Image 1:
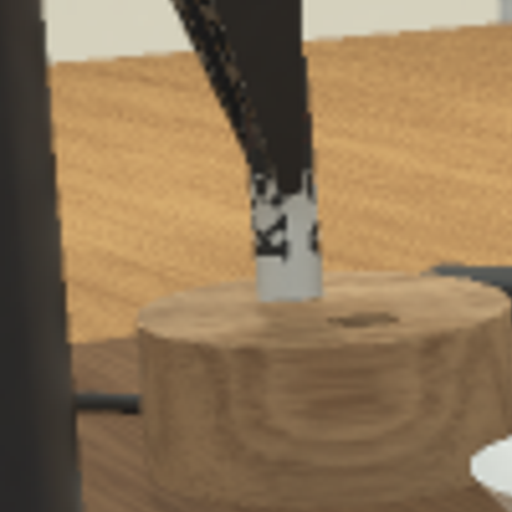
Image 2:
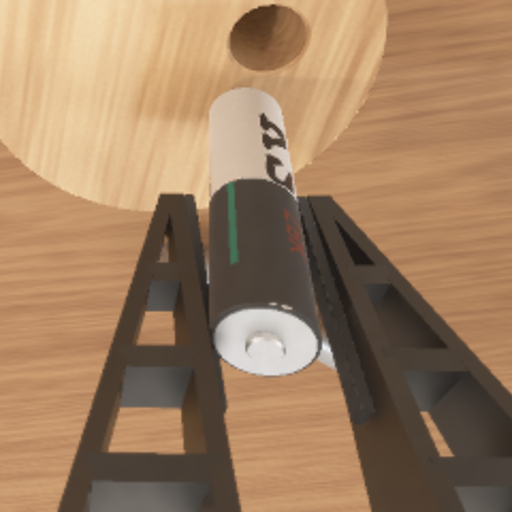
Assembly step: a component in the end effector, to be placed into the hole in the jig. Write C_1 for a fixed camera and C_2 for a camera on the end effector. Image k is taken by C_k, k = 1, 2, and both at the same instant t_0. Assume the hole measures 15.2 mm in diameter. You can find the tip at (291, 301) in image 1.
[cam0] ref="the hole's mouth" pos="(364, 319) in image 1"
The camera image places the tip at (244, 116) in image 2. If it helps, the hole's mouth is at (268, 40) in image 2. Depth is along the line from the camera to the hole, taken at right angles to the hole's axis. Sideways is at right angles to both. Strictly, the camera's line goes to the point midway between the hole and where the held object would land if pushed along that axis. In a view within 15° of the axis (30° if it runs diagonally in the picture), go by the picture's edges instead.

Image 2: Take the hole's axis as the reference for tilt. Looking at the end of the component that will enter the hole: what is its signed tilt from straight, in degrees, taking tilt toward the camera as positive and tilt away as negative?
-5°
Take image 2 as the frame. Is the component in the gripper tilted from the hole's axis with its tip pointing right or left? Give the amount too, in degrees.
Right, 9 degrees
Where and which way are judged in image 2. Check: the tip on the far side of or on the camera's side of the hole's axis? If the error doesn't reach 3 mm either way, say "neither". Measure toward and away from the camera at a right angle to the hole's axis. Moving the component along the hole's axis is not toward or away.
Far side
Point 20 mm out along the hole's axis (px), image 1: (360, 224)
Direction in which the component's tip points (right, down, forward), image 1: [0.07, 0.97, 0.21]
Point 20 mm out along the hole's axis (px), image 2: (299, 100)
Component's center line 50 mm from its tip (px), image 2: (264, 343)
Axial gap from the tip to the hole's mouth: 4.5 mm
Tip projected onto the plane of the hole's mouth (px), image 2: (239, 103)
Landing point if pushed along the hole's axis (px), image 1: (292, 322)
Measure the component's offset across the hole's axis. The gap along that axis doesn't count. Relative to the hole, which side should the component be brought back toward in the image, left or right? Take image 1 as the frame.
Right
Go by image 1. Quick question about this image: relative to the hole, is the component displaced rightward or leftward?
It's displaced leftward.
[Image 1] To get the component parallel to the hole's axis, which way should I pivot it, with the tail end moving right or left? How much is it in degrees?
Right, 2 degrees
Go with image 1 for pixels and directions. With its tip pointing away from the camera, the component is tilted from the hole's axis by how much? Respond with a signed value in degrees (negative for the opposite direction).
-10
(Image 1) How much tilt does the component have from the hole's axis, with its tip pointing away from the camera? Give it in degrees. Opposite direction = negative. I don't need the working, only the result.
-10
